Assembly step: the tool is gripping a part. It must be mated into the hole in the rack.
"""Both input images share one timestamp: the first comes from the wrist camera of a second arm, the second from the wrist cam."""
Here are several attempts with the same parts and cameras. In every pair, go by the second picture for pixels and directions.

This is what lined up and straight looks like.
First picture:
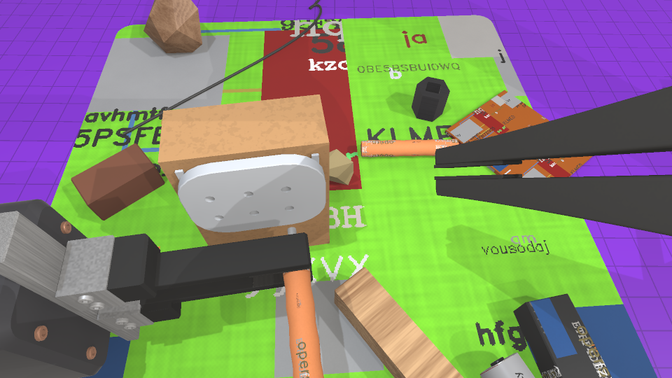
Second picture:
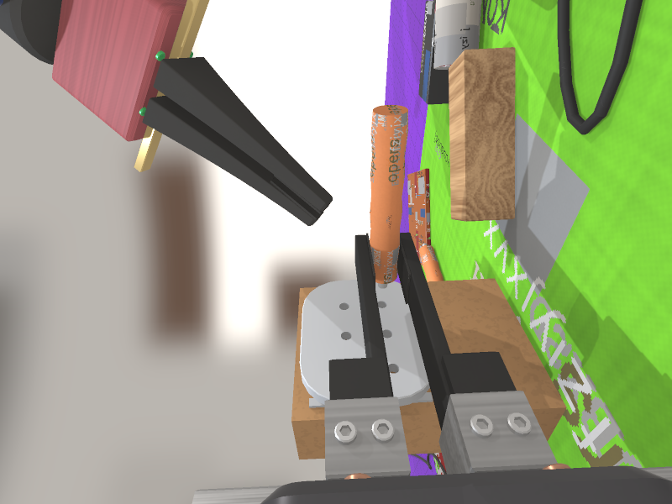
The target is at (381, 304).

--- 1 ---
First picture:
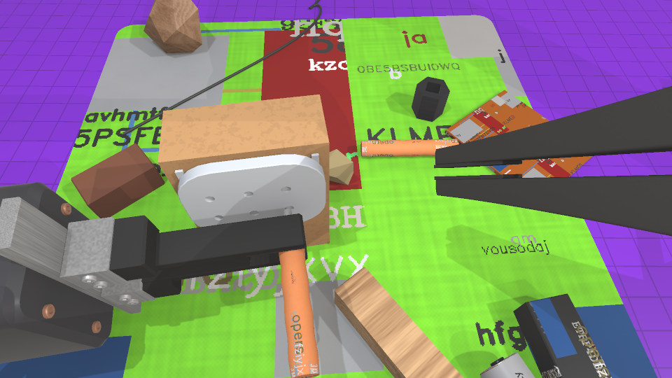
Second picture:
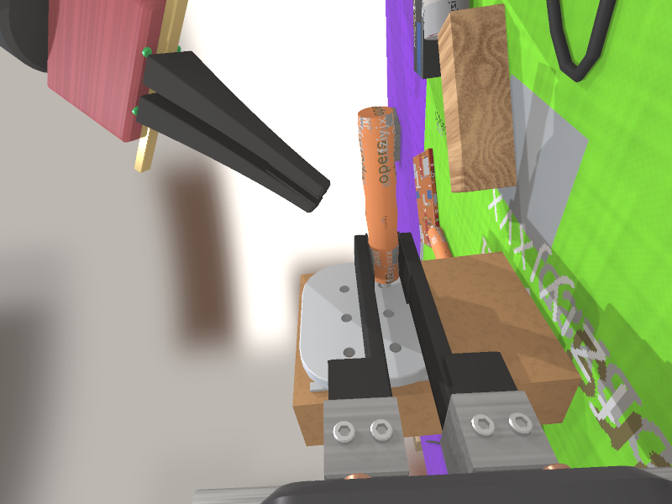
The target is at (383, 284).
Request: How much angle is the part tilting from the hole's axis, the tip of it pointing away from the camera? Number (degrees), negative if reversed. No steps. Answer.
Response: 0
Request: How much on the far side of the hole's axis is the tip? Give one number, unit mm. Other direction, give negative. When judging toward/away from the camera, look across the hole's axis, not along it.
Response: -1.0
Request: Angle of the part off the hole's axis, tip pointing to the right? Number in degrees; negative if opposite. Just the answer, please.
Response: 0
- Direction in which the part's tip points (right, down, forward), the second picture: [0.13, 0.80, 0.59]

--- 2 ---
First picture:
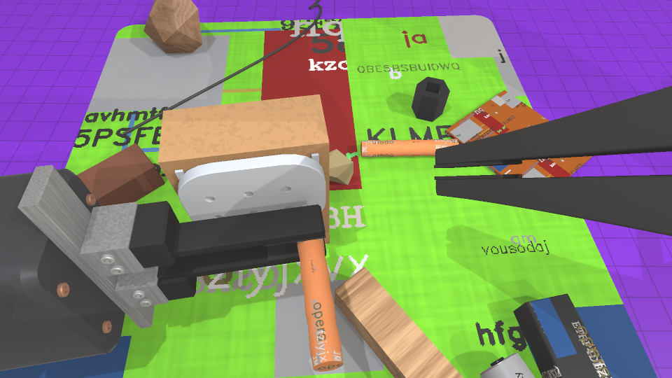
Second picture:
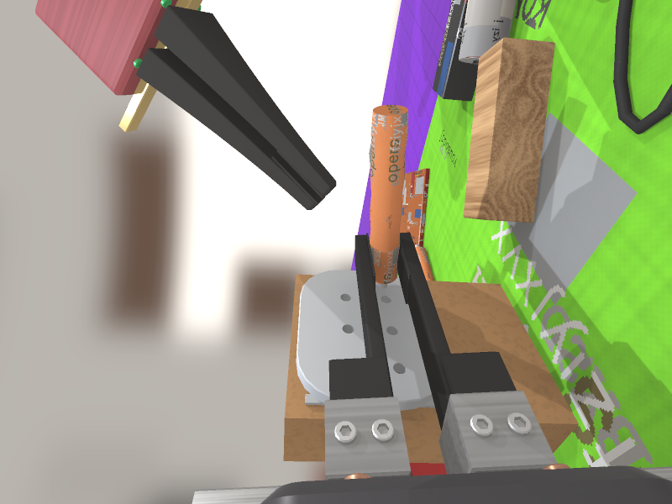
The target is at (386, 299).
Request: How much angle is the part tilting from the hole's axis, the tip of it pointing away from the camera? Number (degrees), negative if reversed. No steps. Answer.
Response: 2
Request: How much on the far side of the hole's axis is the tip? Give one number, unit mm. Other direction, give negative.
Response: 6.9
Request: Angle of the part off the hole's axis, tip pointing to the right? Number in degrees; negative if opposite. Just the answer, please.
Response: 7
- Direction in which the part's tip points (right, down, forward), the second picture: [0.04, 0.81, 0.59]

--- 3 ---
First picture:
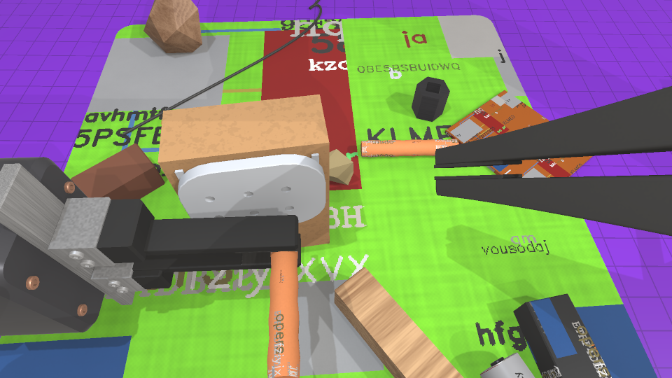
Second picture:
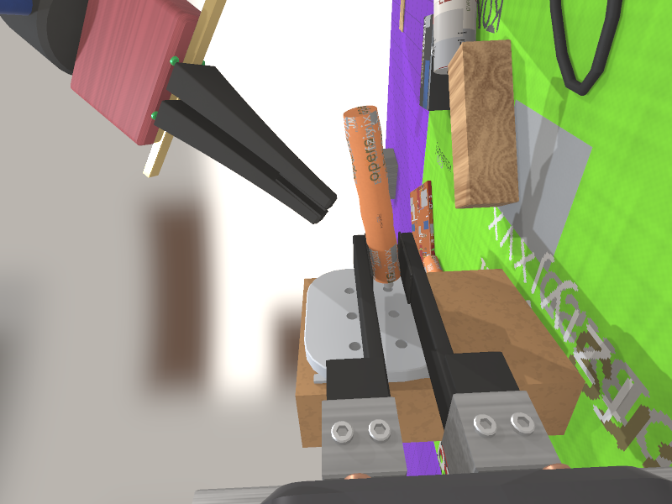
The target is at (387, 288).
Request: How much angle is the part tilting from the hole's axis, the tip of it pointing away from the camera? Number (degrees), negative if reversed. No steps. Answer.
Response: 6
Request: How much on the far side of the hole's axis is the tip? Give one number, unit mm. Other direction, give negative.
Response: -2.5
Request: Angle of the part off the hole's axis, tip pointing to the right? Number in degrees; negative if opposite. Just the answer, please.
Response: 8
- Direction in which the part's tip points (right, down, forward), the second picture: [0.20, 0.81, 0.55]
